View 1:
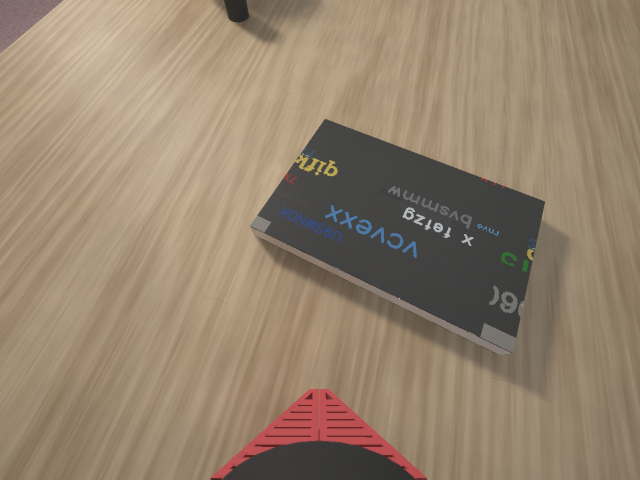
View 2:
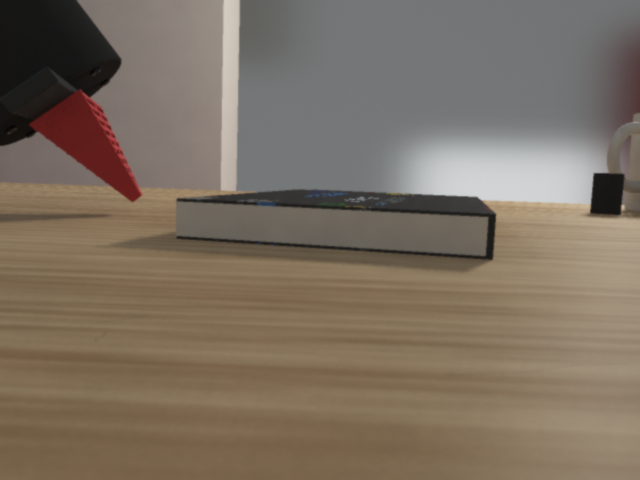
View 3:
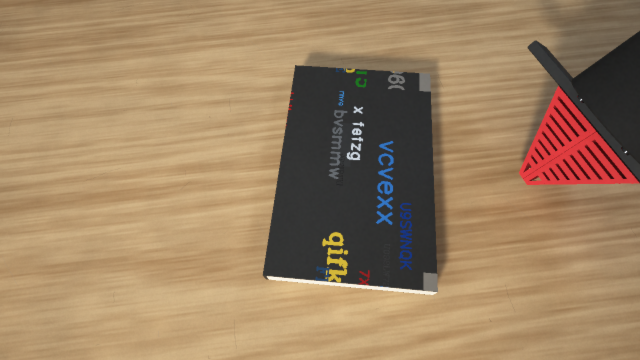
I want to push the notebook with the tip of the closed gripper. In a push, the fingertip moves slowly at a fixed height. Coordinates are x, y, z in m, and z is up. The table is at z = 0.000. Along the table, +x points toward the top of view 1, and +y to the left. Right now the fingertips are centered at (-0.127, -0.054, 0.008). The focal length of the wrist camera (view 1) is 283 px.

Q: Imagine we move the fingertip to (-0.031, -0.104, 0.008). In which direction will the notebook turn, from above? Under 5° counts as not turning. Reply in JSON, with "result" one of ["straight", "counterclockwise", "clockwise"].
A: {"result": "straight"}

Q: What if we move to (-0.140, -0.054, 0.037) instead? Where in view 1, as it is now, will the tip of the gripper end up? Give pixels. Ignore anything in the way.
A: (319, 436)

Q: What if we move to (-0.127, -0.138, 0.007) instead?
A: (492, 393)
